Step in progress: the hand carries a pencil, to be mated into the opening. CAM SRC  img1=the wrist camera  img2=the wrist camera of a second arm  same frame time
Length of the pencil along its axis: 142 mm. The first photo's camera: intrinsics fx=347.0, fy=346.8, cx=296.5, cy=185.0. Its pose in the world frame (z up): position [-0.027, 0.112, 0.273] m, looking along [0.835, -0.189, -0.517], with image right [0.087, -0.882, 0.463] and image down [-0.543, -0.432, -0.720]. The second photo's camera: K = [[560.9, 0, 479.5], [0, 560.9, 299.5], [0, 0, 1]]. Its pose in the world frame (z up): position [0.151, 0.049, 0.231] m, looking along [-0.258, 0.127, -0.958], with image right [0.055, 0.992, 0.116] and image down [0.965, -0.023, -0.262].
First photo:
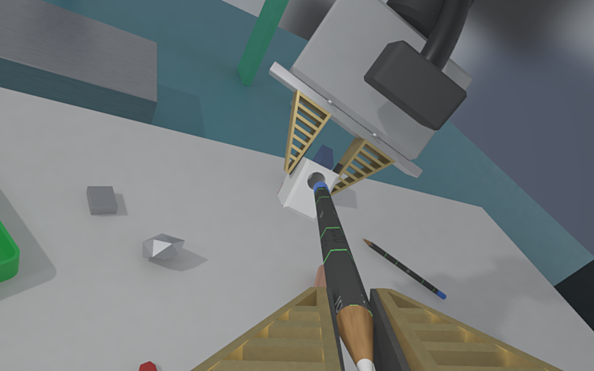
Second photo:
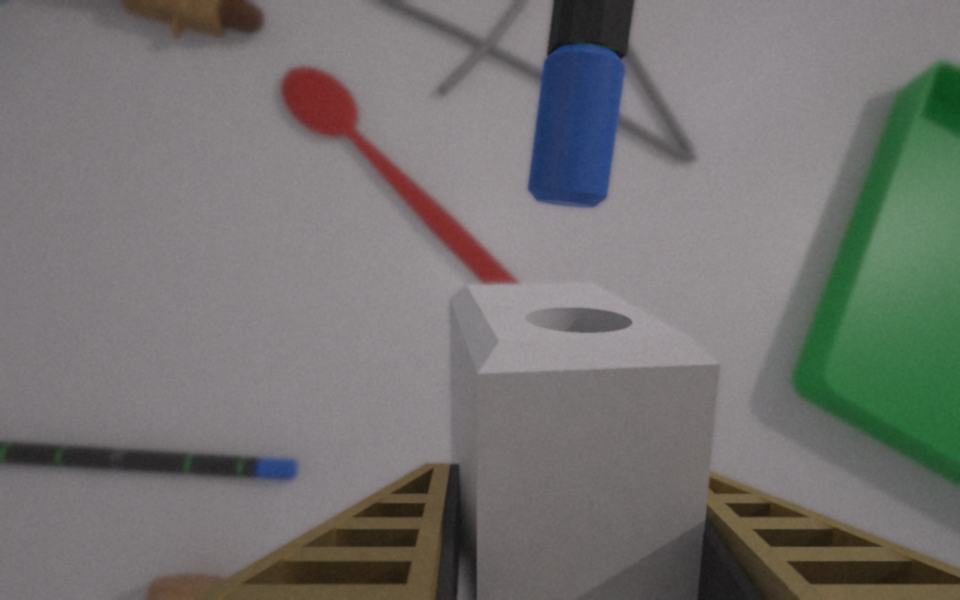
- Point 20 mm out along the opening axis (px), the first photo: (323, 186)
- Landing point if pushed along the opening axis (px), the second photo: (561, 314)
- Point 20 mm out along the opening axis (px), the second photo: (586, 108)
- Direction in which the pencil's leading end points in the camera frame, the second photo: [-0.12, 0.99, 0.10]
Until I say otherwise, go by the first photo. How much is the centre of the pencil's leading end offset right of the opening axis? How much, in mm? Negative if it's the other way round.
0
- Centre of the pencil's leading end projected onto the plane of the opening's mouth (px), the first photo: (316, 185)
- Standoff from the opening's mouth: 11 mm
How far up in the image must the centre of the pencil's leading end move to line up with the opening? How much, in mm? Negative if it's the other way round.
2
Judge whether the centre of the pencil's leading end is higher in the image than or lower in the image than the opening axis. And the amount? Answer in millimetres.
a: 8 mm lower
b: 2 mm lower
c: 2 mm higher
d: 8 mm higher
b
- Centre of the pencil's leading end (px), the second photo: (565, 204)
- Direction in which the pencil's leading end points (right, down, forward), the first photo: [0.02, -0.18, 0.98]
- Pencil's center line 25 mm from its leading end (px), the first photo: (323, 198)
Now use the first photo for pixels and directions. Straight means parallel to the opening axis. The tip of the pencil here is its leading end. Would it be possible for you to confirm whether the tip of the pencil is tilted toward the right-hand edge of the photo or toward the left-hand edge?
It is tilted toward the right-hand edge.
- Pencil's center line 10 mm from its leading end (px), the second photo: (579, 100)
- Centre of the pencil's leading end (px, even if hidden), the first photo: (320, 188)
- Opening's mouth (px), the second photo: (577, 318)
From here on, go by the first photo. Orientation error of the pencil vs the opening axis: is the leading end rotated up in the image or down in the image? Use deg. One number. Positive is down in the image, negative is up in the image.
-1
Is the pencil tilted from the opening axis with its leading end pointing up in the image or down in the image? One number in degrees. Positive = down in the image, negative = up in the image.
-1
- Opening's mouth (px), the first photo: (316, 181)
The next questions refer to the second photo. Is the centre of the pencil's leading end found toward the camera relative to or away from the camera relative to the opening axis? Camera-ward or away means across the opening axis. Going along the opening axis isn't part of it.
Away
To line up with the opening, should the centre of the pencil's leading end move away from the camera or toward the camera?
Toward
